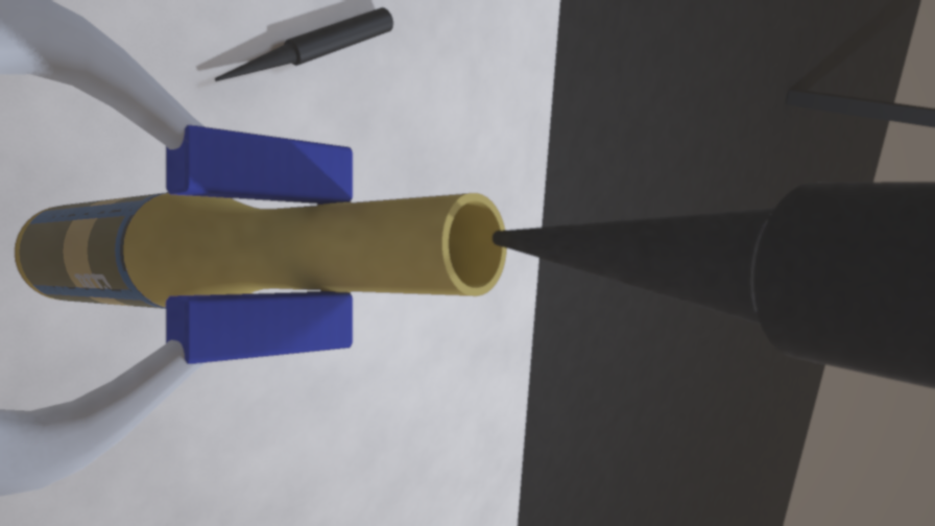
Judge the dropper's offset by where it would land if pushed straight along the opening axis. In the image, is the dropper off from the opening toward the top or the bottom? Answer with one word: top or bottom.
top
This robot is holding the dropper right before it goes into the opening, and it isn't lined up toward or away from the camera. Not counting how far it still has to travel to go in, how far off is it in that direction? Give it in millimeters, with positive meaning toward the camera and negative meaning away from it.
-1 mm
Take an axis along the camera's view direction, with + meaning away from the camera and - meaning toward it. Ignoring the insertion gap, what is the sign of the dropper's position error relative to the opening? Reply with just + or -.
+
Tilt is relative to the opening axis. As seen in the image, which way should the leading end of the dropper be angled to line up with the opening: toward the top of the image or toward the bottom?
bottom
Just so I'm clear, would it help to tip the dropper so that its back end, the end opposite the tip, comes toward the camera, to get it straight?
No
